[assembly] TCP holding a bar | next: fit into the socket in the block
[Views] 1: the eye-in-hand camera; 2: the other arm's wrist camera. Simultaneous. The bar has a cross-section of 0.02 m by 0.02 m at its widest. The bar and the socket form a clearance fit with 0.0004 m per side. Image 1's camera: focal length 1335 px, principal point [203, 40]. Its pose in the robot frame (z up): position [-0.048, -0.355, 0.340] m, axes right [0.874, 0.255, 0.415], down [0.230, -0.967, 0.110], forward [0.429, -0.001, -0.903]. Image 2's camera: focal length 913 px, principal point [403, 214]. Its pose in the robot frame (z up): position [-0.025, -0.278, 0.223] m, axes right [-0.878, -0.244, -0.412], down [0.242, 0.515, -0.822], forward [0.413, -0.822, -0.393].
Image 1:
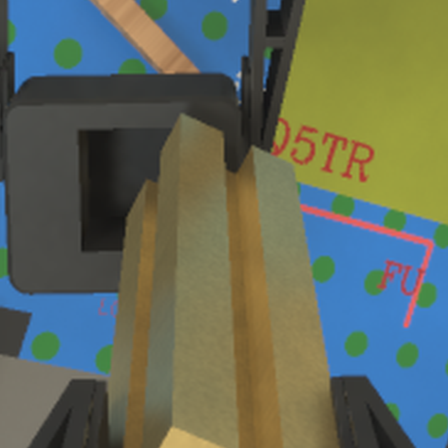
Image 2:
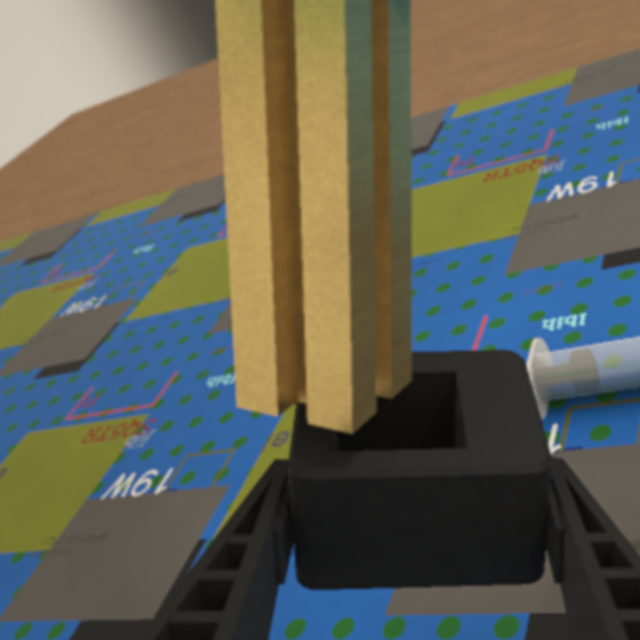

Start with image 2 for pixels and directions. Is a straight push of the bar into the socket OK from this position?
No. Swing the bar's tail end 9° toward the camera, pivoting on its tip. Roll it 27° counterclockwise, as seen from its tail end. Move the bar 11.0 mm right. Then push it straight in.
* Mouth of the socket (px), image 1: [142, 189]
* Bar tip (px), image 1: [209, 190]
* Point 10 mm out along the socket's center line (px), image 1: [140, 206]
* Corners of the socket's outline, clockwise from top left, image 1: [77, 129], [204, 126], [207, 249], [81, 252]
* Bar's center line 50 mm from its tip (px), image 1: [213, 357]
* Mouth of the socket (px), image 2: [396, 408]
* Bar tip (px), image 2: [327, 393]
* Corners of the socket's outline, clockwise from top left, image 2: [334, 374], [456, 371], [467, 448], [328, 451]
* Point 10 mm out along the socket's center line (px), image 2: [396, 355]
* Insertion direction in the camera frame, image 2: [0.01, 0.92, 0.40]
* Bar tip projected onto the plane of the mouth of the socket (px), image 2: [327, 413]
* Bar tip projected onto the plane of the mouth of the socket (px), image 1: [209, 184]

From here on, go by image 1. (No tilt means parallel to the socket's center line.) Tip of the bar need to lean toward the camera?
No

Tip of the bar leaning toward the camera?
Yes
